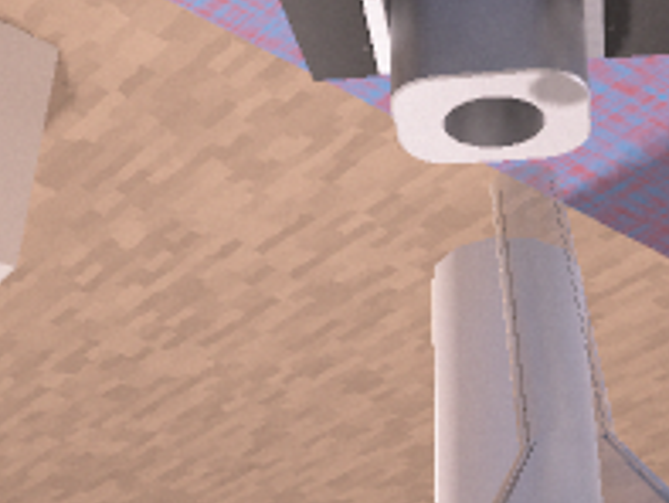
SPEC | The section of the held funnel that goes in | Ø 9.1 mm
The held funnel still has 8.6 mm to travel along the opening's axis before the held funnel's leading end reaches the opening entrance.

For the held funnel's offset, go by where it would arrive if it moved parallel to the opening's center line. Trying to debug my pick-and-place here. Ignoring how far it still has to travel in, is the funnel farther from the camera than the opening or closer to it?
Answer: Closer
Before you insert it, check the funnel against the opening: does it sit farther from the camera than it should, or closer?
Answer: Closer
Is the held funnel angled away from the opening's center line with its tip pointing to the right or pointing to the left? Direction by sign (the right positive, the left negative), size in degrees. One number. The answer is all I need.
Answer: -4.9
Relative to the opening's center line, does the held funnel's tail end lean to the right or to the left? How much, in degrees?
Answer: 4.9° right
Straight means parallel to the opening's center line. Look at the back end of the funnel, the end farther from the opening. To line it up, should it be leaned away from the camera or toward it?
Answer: Away
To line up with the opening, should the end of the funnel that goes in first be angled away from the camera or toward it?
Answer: toward
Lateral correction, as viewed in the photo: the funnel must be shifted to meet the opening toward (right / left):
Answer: Left
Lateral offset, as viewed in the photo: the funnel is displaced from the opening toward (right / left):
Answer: Right
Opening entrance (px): [494, 122]
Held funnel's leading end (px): [525, 183]
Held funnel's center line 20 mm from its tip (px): [553, 355]
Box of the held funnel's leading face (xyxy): [490, 164, 559, 202]
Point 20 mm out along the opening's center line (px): [502, 291]
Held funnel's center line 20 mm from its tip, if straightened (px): [535, 364]
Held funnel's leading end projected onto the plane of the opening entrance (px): [520, 113]
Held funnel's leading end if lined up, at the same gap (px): [497, 192]
